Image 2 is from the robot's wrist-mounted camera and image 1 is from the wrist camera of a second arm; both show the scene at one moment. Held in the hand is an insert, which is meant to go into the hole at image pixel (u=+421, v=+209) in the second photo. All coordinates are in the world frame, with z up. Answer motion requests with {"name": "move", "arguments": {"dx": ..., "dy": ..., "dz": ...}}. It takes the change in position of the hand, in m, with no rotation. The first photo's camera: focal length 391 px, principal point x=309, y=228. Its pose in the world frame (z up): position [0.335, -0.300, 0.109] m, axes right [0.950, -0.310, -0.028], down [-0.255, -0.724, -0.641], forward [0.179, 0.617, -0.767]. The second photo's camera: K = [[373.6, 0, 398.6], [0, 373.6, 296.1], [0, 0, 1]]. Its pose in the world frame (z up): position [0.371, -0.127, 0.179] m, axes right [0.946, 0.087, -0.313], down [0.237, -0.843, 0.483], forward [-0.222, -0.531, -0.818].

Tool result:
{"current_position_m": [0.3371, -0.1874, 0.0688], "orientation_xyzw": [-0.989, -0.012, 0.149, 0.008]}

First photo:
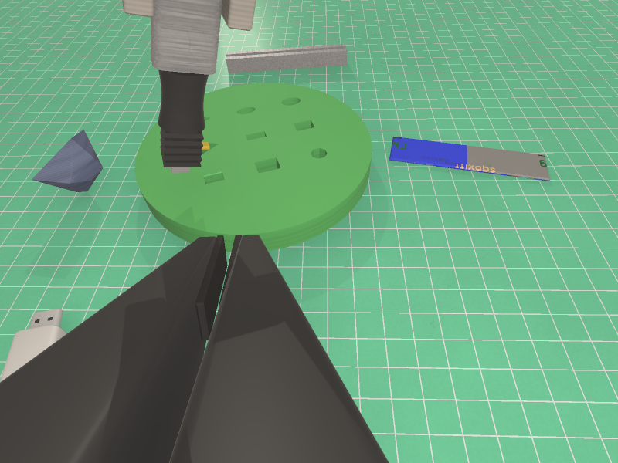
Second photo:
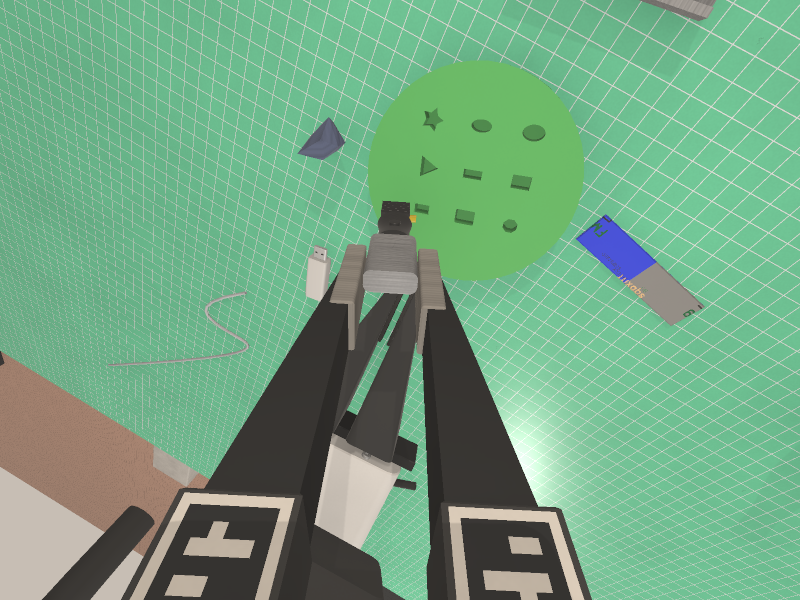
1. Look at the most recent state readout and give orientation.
[-0.989, -0.012, 0.149, 0.008]
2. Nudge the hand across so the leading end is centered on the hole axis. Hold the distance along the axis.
{"name": "move", "arguments": {"dx": 0.0104, "dy": 0.0001, "dz": 0.0000}}
